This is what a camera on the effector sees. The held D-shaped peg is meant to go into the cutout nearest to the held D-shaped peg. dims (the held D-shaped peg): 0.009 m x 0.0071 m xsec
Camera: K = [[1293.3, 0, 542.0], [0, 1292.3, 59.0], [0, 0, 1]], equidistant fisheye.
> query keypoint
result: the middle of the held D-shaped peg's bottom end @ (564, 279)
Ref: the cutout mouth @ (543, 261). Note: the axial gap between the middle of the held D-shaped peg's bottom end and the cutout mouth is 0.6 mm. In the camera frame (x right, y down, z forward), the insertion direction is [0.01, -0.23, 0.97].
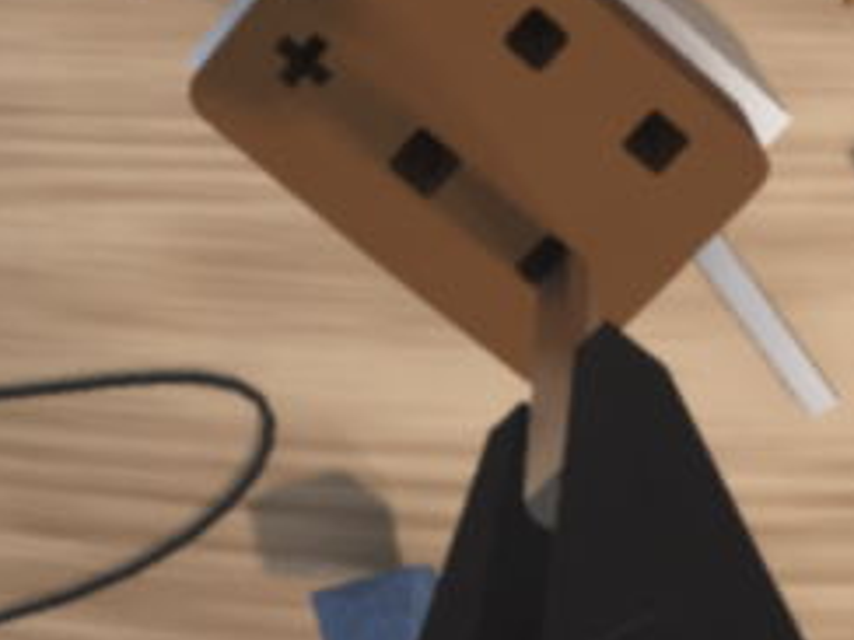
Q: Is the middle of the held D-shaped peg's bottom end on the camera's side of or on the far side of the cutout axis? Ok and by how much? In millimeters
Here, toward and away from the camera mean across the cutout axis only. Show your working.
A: Tip at (564, 279), cutout at (543, 261)
Gap along the axis ≈ 0.6 mm
Pushed straight in, it lands at (564, 277)
Its miss has a component of 16.6 px away from the camera
Scale that way ≈ 5.68 px/mm
Offset = 16.6 / 5.68 = 2.9 mm
Final answer: far side, 2.9 mm

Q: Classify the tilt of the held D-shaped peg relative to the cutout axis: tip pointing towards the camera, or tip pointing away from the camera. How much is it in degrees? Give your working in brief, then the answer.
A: If it were straight, the held D-shaped peg would be seen about 23° from end-on
It's seen about 17° from end-on
Its rear end leans 23 - 17 = 6° towards the camera, so its tip points away from the camera
Final answer: away, 6°

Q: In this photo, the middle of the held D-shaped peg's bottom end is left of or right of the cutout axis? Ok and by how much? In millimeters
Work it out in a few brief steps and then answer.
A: Tip at (564, 279), cutout at (543, 261)
Gap along the axis ≈ 0.6 mm
Pushed straight in, it lands at (564, 277)
Its miss has a component of 21.6 px right
Scale that way ≈ 6.18 px/mm
Offset = 21.6 / 6.18 = 3.5 mm
Final answer: right, 3.5 mm

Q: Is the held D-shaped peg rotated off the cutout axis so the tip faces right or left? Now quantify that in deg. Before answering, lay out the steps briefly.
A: Tip at (564, 279)
50 mm back along its center line: (565, 393)
If it were straight, that would be at (566, 432)
The difference has a component of 1.4 px left
At about 7.99 px/mm, that's 1.4 / 7.99 = 0.2 mm
Its rear end leans asin(0.2 / 50) = 0° that way
Final answer: 0°

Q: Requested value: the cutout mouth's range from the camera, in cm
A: 21.0 cm

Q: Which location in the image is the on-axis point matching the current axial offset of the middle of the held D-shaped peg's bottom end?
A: (543, 262)
